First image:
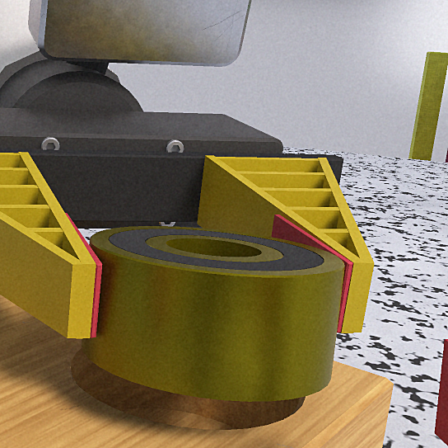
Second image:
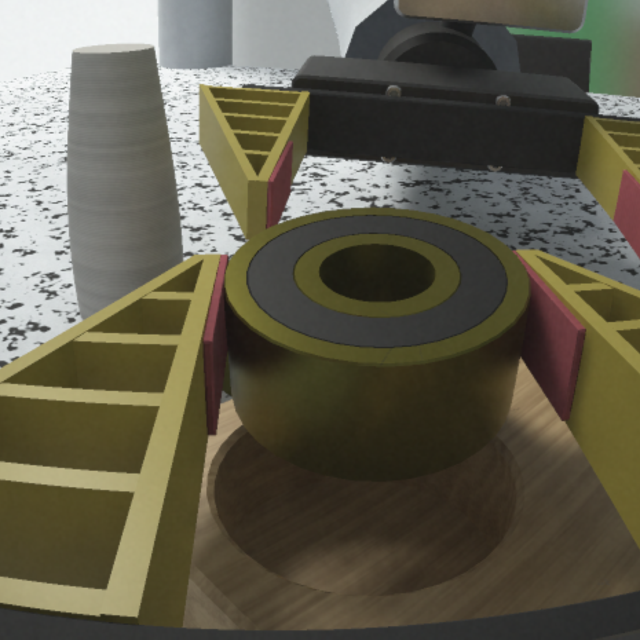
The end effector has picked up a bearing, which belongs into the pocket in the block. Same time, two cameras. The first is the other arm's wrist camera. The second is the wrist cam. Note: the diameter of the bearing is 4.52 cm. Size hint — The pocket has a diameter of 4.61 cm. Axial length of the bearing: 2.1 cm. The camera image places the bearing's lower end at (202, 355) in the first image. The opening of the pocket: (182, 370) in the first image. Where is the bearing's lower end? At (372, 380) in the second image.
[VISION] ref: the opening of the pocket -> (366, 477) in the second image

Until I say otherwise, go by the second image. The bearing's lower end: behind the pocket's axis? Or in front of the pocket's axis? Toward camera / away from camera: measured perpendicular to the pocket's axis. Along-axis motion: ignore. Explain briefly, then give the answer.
The second image: lower end at (372, 380), pocket at (366, 477)
The first image: lower end at (202, 355), pocket at (182, 370)
Let g be the gap along the axis, d the offset away from the second image's camera, and s the offset to the right in the second image
s ≈ -0.1 mm
In the second image it looks 15.8 mm out along the axis: 0.75 g + 0.66 d = 15.8
In the first image it looks 3.3 mm out along the axis: 0.91 g - 0.39 d - 0.09 s = 3.3
Solving: g = 9.3 mm, d = 13.3 mm
Answer: Behind
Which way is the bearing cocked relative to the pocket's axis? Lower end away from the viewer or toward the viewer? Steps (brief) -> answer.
If it were straight, the bearing would be seen about 57° from end-on
It's seen about 51° from end-on
Its rear end leans 57 - 51 = 6° toward the viewer, so its lower end points away from the viewer
Answer: Away
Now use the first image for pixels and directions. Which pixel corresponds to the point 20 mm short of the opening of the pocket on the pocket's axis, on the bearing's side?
(193, 278)
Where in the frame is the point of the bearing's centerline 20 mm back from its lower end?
(212, 250)
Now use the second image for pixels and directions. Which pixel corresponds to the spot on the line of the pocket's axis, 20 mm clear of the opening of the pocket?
(374, 368)
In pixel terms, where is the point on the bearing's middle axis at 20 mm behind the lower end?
(377, 274)
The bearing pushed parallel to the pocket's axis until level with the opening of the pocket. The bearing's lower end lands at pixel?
(369, 426)
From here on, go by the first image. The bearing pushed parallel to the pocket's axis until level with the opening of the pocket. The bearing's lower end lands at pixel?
(197, 401)
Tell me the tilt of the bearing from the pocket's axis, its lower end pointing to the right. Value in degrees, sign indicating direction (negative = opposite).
+1
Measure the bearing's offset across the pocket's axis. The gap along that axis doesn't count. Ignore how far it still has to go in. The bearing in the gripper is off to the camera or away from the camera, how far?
To the camera, 12.9 mm.
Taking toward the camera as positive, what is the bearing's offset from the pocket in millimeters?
12.9 mm
